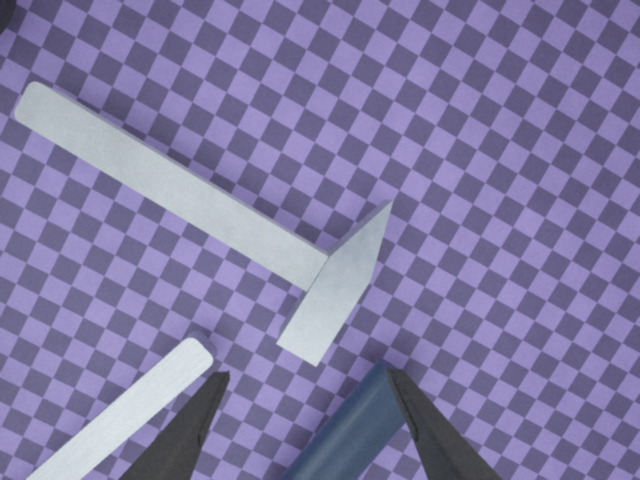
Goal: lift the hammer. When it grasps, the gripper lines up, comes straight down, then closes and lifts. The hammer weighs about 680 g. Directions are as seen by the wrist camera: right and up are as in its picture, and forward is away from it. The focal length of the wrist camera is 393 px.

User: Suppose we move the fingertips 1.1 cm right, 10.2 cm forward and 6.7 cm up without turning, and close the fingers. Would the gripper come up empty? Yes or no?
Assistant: Yes
